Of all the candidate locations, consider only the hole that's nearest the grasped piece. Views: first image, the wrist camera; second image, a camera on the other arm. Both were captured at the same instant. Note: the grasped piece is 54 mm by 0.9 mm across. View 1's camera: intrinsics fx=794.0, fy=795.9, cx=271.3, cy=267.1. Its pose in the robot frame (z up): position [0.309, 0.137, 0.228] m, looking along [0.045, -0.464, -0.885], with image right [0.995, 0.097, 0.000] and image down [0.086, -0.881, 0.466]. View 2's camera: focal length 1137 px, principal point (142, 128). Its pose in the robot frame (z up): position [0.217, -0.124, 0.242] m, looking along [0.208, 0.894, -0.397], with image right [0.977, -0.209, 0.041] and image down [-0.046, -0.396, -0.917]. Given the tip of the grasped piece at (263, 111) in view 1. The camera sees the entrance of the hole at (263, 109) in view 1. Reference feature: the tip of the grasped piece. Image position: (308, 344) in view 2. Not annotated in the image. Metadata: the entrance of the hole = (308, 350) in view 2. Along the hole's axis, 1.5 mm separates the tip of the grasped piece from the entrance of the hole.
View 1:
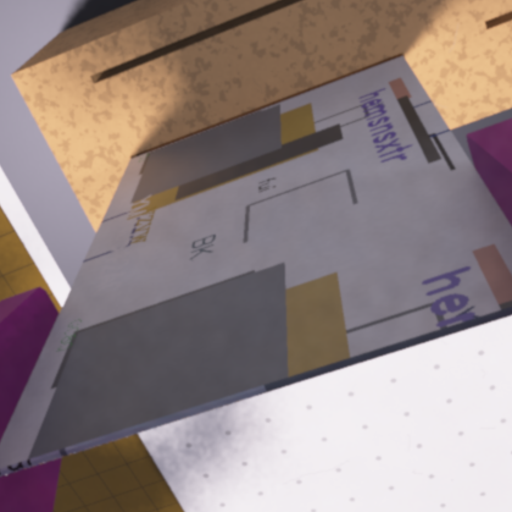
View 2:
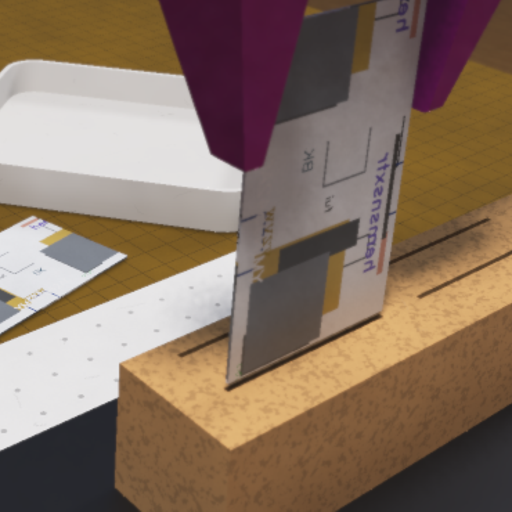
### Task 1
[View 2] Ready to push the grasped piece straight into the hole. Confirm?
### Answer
Yes. It's lined up and straight, so slide it straight in.
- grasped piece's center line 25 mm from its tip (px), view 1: (261, 157)
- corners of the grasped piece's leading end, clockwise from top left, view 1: (136, 156), (395, 58), (397, 63), (138, 160)
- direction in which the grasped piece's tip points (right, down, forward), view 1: [0.00, -0.47, 0.89]
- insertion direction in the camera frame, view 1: [0.00, -0.47, 0.88]
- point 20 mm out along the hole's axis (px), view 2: (316, 279)
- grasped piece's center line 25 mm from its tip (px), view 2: (318, 255)
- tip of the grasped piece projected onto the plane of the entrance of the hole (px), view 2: (307, 350)
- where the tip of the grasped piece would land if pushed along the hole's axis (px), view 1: (263, 108)
